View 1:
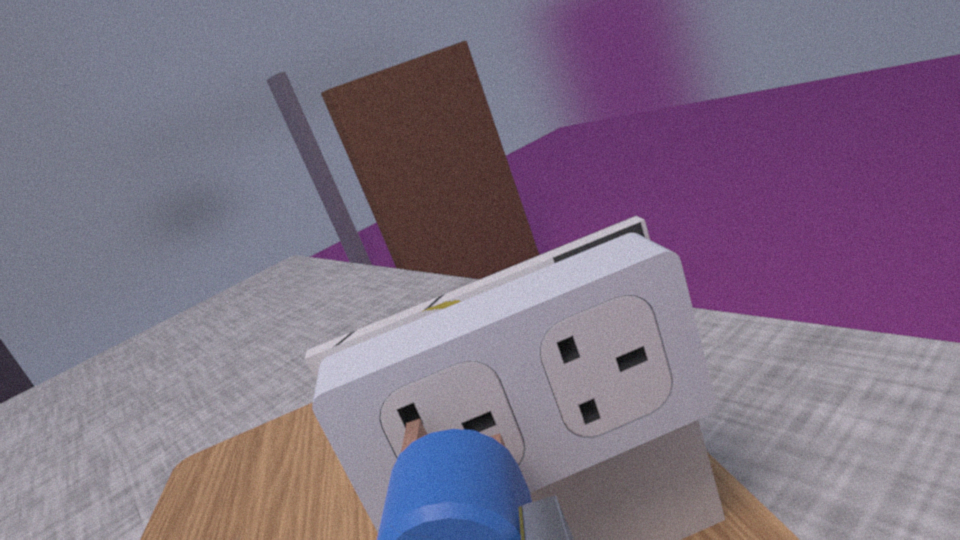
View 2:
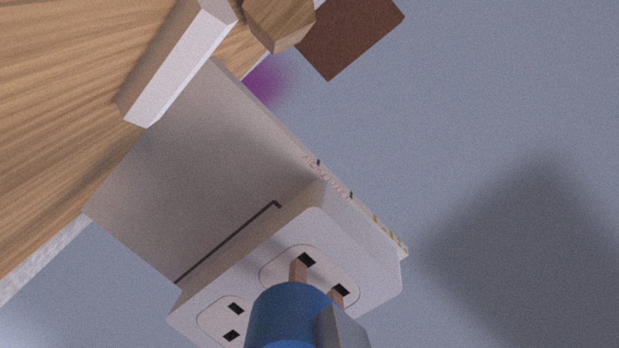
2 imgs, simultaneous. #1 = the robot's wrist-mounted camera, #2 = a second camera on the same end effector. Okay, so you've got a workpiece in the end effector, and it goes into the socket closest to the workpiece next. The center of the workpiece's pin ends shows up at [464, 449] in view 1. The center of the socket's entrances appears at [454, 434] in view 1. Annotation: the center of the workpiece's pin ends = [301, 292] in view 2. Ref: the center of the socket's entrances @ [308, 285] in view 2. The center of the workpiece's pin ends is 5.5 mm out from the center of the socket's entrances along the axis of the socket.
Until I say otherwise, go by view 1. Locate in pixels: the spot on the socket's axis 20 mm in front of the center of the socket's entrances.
[465, 476]
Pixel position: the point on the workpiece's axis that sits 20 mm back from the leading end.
[462, 500]
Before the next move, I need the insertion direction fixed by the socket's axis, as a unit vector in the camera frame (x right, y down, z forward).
[-0.18, -0.28, 0.94]
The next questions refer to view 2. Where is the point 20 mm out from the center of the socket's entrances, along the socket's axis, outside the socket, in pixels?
[301, 320]
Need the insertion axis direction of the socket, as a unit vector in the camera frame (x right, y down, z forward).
[0.14, -0.45, 0.88]
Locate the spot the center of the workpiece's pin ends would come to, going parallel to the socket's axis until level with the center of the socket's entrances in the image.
[303, 283]
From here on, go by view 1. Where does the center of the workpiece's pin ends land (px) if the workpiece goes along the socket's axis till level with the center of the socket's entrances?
[461, 438]
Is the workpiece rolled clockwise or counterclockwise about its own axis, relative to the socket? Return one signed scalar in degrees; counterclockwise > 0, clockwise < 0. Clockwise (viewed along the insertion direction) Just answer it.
1
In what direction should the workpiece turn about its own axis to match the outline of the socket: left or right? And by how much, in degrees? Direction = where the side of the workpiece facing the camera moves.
1 degree right
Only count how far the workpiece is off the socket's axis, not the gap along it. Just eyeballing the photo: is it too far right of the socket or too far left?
It's too far right.
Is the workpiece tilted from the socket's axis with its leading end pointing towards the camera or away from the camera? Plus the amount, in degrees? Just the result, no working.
1 degree towards
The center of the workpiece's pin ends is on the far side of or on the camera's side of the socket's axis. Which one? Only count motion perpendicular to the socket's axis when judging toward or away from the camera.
Far side
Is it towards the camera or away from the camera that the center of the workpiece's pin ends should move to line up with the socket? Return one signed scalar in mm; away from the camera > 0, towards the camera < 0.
-2.1
